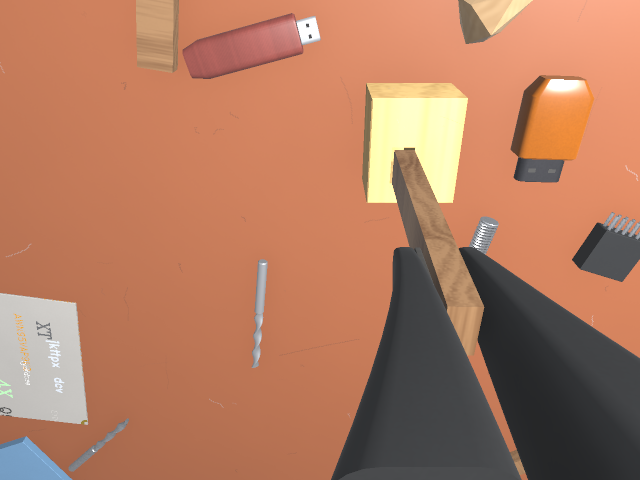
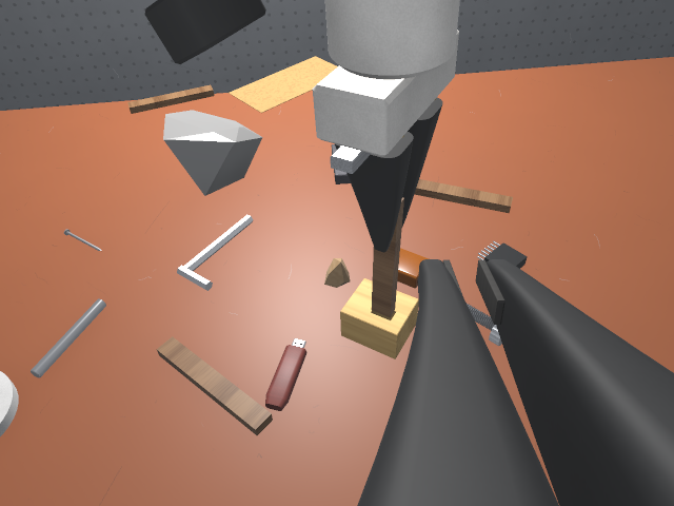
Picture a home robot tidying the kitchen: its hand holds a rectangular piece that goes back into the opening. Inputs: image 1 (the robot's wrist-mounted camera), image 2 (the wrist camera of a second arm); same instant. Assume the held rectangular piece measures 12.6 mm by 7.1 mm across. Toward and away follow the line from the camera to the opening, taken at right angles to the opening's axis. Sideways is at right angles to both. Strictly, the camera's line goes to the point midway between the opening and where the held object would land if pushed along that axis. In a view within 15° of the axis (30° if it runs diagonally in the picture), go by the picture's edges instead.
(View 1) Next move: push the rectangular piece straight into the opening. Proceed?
Yes. It's lined up and straight, so push it straight in.
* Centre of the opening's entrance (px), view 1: (402, 165)
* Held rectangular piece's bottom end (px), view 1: (403, 167)
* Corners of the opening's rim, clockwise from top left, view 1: (392, 147), (415, 147), (411, 183), (389, 183)
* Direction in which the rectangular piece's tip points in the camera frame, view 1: [0.01, -0.51, 0.86]
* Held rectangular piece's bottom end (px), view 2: (383, 309)
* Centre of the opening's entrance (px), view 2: (383, 312)
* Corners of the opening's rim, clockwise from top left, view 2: (376, 303), (396, 311), (390, 320), (370, 312)
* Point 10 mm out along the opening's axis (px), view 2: (383, 301)
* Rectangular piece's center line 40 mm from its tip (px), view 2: (385, 264)
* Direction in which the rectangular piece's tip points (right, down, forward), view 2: [0.02, 0.71, 0.71]
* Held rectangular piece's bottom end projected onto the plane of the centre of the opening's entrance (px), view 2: (383, 311)
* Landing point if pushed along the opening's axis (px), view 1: (402, 165)
